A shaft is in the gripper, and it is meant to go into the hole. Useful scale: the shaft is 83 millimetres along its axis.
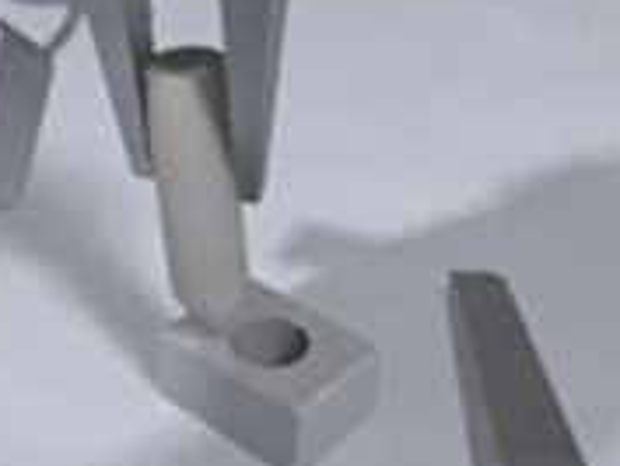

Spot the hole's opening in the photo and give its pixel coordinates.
(269, 341)
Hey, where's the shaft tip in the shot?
(214, 324)
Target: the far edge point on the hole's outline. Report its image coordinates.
(269, 316)
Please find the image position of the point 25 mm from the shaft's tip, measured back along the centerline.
(205, 252)
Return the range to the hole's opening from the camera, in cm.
34.7 cm
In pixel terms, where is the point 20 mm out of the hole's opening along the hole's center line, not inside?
(271, 287)
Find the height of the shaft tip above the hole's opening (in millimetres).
5
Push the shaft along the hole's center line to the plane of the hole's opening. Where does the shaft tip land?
(214, 338)
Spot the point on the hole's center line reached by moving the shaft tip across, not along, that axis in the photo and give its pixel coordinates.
(270, 327)
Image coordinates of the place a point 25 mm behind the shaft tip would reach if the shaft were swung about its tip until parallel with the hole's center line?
(215, 254)
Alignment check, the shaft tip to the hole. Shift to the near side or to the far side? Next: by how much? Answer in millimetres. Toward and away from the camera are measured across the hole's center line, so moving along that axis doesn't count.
1 mm to the near side
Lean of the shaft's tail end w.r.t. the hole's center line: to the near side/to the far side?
Far side
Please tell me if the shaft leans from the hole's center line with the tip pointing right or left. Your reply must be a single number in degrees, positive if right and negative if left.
6.3
